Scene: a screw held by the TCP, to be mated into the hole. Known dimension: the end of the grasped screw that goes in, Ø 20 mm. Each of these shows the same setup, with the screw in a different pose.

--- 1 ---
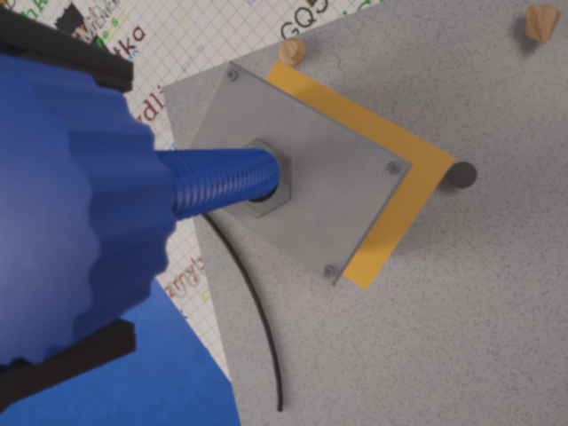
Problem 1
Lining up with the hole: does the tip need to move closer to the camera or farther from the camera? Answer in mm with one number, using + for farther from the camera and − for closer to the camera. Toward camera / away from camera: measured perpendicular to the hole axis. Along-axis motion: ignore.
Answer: 4.4
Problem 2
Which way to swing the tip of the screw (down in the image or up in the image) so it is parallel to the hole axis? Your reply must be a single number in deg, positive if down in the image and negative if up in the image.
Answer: 5
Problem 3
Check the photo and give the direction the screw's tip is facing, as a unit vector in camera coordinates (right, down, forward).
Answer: [0.33, -0.17, 0.93]
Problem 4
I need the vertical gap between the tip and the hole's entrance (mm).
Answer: 8.2 mm

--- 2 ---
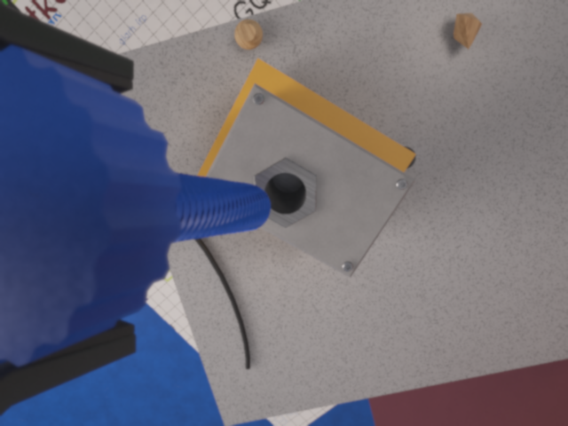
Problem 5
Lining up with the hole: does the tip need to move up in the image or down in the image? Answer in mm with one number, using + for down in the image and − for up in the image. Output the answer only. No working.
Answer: -0.2
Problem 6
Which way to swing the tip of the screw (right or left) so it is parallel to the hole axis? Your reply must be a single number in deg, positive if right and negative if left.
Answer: -15
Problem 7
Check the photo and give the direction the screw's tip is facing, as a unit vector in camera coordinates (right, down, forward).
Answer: [0.28, -0.02, 0.96]
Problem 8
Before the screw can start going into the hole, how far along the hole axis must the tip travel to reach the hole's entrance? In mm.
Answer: Can't tell exactly from nearly end-on: probably 22 to 42 mm. A side view would help.

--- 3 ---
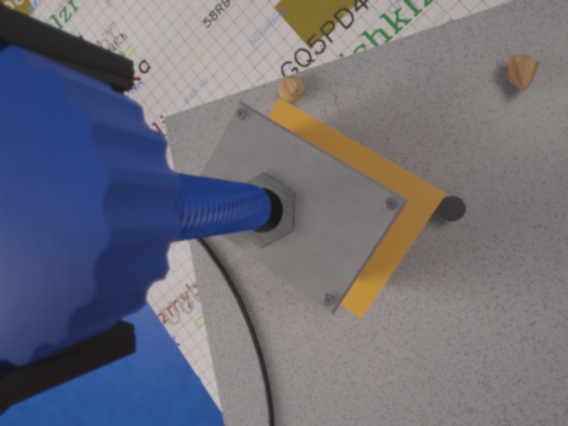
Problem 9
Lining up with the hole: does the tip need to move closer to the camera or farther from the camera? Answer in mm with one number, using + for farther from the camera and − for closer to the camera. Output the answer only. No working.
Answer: 1.2
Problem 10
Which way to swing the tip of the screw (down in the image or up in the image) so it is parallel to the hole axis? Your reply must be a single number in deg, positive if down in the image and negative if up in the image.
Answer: 0
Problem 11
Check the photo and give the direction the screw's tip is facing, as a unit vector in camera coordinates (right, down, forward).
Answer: [0.28, -0.02, 0.96]
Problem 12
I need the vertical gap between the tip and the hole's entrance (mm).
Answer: 17.3 mm

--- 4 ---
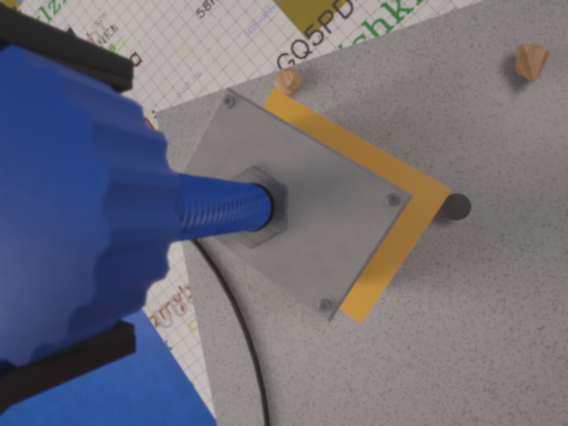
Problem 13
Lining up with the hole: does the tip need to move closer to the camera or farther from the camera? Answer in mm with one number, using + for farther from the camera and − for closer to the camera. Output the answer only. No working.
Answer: 0.0
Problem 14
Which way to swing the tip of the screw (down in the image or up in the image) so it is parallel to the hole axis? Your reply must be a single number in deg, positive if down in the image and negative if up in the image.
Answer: 0
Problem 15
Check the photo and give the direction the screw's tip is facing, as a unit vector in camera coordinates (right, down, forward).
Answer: [0.28, -0.02, 0.96]
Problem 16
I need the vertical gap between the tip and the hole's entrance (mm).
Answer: 1.6 mm

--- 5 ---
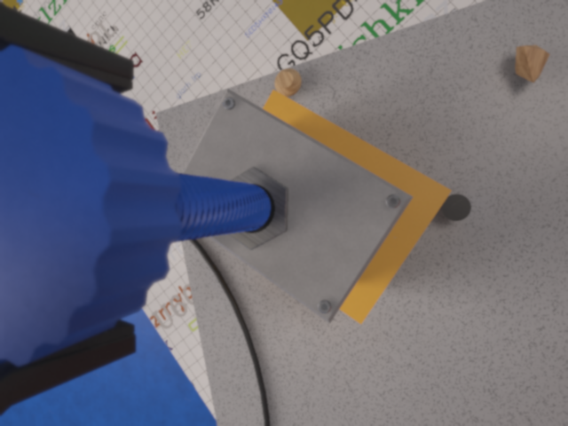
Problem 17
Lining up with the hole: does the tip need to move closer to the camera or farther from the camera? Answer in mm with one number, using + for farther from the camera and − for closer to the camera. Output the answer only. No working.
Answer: 0.0
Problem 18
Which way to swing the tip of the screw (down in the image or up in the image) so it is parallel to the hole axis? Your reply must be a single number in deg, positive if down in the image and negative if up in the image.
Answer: 0
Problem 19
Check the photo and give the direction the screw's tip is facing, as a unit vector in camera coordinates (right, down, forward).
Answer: [0.28, -0.02, 0.96]
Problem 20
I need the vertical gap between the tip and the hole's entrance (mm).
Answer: 2.1 mm

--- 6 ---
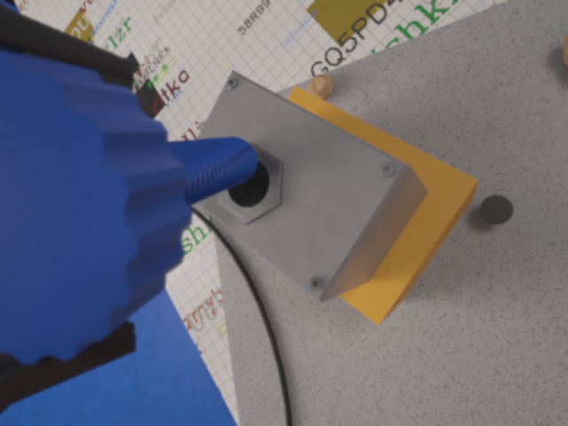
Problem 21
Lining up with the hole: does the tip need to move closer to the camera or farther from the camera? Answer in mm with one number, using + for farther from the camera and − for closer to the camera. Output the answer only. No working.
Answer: -5.9
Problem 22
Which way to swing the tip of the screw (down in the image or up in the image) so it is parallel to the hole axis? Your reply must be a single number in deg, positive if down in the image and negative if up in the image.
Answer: 12
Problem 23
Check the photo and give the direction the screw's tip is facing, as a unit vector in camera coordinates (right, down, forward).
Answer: [0.20, -0.22, 0.95]
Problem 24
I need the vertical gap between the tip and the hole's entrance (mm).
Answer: 4.8 mm
